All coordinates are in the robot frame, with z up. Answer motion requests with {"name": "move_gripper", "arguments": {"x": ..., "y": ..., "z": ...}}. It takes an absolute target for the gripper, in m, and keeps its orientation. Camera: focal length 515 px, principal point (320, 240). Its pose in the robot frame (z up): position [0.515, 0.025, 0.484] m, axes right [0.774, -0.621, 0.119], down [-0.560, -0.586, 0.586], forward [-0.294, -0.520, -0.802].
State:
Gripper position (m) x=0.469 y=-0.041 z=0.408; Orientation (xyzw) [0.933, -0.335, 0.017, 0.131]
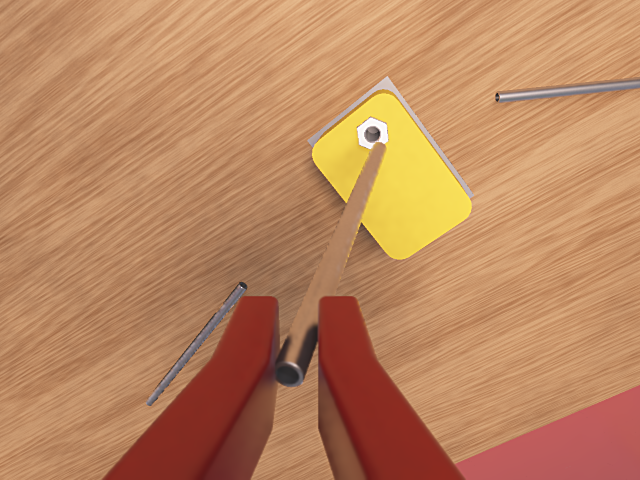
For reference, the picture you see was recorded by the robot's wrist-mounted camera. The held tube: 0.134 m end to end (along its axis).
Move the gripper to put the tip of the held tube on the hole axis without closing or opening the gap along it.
{"name": "move_gripper", "arguments": {"x": 0.467, "y": -0.038, "z": 0.407}}

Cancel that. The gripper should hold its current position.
{"name": "move_gripper", "arguments": {"x": 0.469, "y": -0.041, "z": 0.408}}
